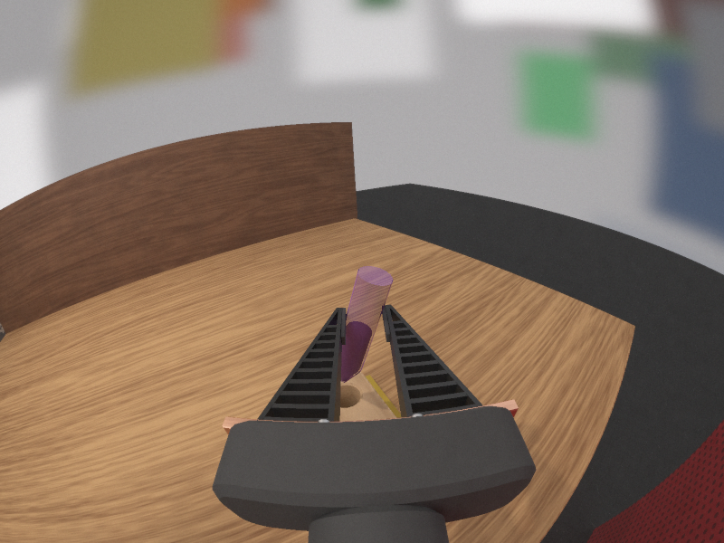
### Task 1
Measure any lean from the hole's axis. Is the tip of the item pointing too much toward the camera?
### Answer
No
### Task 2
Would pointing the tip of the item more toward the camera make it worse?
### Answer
No
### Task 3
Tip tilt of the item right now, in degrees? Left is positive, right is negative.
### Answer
+15.5°
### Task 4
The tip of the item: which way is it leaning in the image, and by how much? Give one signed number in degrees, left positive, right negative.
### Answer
15.5°
